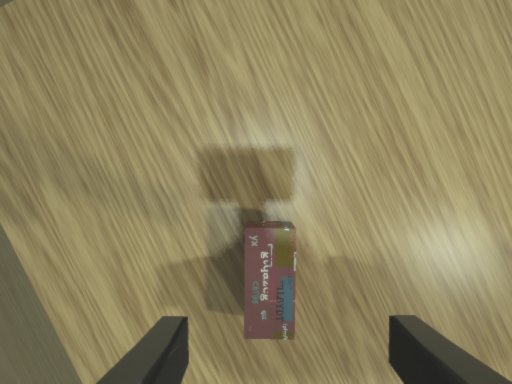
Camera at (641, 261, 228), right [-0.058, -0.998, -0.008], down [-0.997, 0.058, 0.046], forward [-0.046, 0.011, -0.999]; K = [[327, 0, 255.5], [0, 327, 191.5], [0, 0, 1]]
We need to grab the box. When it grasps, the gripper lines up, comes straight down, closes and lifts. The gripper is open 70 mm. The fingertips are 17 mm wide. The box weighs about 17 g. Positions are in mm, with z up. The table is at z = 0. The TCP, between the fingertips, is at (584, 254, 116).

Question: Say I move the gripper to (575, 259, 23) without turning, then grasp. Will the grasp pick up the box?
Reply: Yes

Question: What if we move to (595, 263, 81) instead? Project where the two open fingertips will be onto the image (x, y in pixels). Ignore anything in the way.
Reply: (182, 279) and (336, 278)

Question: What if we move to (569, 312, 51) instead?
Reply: (111, 312) and (237, 312)

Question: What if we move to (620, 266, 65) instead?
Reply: (181, 219) and (320, 219)

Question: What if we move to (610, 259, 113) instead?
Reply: (169, 264) and (365, 263)

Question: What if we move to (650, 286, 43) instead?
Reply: (151, 165) and (275, 164)

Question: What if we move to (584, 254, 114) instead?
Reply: (188, 337) and (384, 336)
